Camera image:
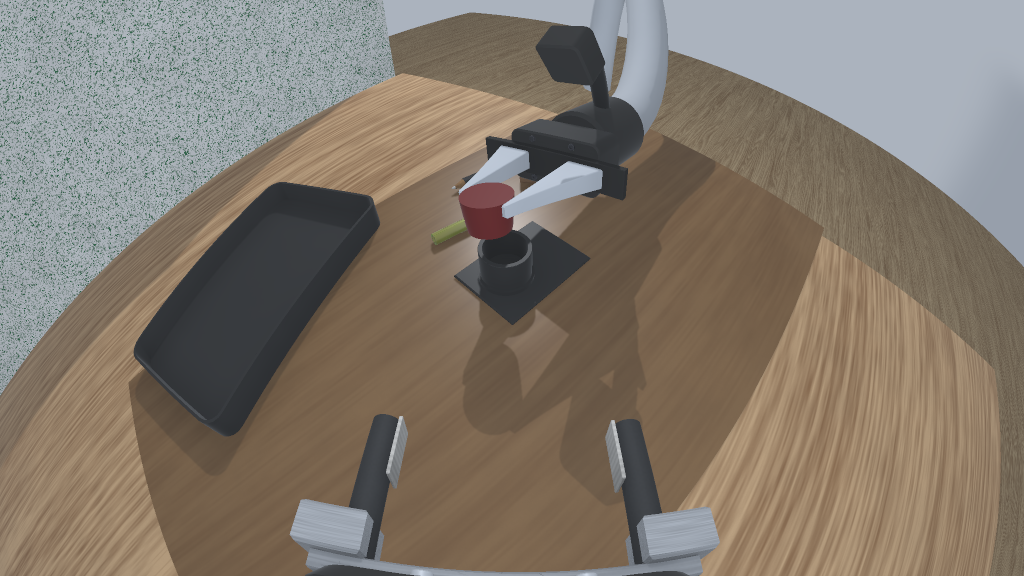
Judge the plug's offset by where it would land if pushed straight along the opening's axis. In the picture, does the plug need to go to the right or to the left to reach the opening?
It needs to go to the right.
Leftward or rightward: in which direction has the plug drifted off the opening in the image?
Leftward
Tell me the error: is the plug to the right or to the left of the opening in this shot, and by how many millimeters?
To the left, 9.1 millimeters
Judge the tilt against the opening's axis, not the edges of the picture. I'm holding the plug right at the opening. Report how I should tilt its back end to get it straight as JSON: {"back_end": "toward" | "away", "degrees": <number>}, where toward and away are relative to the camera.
{"back_end": "toward", "degrees": 9.8}
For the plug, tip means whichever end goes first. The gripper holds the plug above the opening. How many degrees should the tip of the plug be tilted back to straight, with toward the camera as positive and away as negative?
-9.8°
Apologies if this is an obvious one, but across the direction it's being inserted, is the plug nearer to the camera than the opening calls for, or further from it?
nearer
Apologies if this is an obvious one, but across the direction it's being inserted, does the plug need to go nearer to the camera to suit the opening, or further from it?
further
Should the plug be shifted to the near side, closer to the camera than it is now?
No
